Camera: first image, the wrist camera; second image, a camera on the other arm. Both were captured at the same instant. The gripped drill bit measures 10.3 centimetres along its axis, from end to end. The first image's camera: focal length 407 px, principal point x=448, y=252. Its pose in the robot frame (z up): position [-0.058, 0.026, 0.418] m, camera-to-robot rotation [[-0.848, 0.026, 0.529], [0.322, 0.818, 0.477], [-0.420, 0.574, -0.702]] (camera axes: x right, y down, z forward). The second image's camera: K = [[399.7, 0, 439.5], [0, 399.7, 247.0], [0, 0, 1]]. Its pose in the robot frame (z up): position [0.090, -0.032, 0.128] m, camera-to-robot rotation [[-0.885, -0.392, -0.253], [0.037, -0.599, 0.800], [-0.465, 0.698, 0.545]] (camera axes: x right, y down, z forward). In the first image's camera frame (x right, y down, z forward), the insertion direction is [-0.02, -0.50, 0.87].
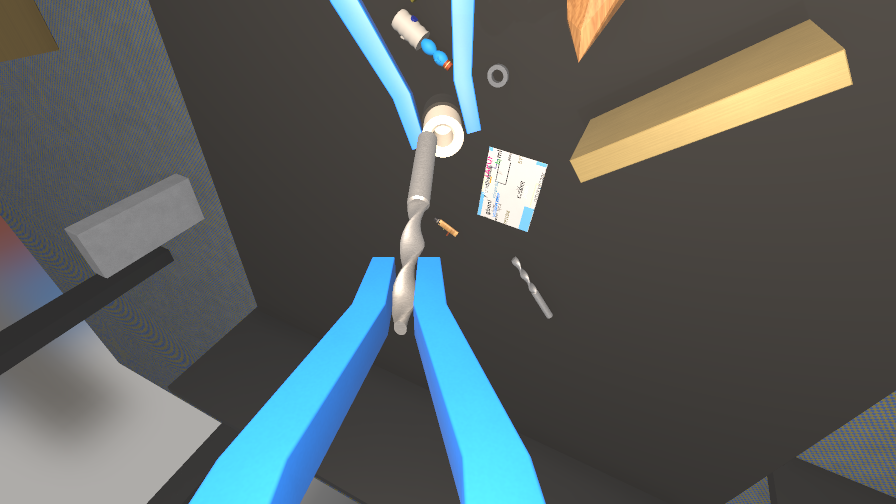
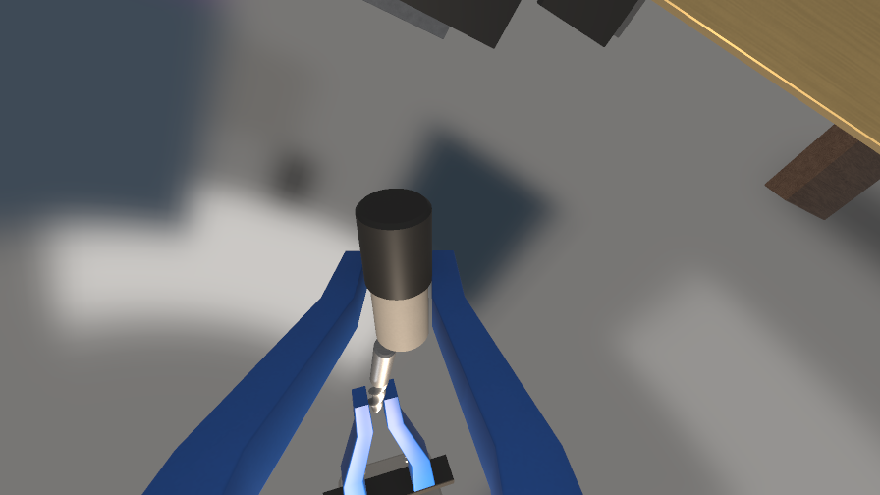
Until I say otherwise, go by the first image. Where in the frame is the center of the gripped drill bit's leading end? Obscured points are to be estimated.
x=427, y=138

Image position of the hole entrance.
x=442, y=136

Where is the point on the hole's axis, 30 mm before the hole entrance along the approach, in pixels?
x=443, y=154

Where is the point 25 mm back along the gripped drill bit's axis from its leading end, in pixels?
x=422, y=171

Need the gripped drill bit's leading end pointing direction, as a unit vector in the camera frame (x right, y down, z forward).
[0.06, -0.77, 0.63]

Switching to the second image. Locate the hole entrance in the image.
x=402, y=330

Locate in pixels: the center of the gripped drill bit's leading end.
x=385, y=345

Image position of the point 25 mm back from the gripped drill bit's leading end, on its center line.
x=381, y=365

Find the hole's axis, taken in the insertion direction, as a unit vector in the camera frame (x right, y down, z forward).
[0.01, -0.80, -0.60]

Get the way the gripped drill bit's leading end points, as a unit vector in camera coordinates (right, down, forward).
[0.18, -0.55, -0.82]

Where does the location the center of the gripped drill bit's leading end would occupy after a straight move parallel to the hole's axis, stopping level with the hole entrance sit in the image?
x=384, y=336

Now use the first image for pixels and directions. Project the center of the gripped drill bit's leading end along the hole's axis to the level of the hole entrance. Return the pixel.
x=428, y=135

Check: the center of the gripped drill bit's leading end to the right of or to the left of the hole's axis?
left

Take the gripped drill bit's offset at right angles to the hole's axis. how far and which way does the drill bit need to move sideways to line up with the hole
7.4 mm right

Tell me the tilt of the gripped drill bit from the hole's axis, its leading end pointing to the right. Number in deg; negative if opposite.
4

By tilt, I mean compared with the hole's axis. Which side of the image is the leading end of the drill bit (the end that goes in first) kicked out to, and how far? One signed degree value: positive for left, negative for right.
-4°

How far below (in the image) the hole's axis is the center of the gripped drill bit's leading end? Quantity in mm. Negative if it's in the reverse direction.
-0.9

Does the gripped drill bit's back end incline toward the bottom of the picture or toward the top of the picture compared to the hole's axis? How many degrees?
21° down

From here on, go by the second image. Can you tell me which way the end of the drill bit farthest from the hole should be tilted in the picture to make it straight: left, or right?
Right

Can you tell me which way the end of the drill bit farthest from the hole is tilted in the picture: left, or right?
Left
